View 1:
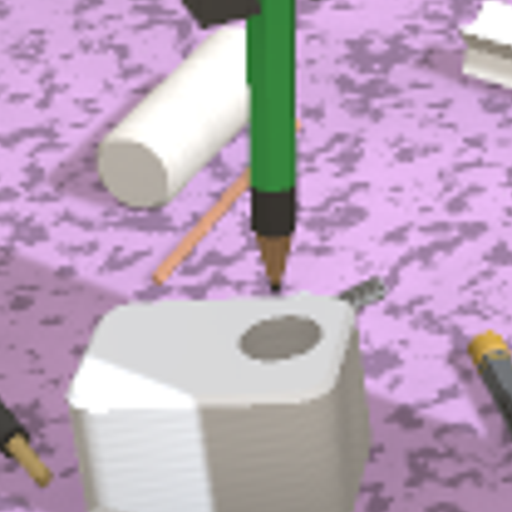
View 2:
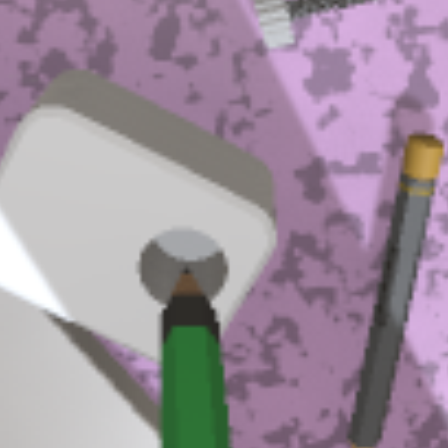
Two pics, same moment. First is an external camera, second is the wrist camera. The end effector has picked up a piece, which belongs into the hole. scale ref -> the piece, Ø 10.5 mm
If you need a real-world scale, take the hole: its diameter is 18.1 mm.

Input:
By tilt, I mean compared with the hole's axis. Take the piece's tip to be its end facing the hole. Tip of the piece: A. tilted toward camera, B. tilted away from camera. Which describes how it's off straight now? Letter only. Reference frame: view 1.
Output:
B
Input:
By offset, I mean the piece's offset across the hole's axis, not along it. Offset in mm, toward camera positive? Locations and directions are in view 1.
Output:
-4 mm
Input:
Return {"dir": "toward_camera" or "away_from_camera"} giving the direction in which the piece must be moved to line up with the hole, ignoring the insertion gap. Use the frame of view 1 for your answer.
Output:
{"dir": "toward_camera"}
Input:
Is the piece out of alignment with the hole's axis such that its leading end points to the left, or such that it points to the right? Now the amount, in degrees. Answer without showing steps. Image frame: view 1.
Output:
Left, 6 degrees
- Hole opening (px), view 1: (280, 338)
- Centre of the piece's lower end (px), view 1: (275, 296)
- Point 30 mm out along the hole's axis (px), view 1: (263, 217)
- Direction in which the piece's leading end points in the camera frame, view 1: [-0.07, 0.90, 0.43]
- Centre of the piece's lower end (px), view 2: (186, 269)
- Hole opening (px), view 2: (183, 269)
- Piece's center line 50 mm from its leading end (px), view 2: (194, 420)
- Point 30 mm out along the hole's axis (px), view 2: (172, 335)
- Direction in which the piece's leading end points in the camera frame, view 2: [-0.09, -0.52, 0.85]
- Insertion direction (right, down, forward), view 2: [-0.01, -0.45, 0.89]
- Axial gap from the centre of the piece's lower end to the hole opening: 8 mm
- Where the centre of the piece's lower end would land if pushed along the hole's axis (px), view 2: (188, 253)
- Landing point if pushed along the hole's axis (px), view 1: (280, 329)
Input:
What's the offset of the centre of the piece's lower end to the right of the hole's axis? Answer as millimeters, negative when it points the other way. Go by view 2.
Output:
+1
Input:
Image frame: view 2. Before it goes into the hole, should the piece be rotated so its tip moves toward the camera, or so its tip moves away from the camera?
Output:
It should be rotated so its tip moves away from the camera.
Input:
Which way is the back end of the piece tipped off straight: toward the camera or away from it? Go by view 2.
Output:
The back end is tipped away from the camera.
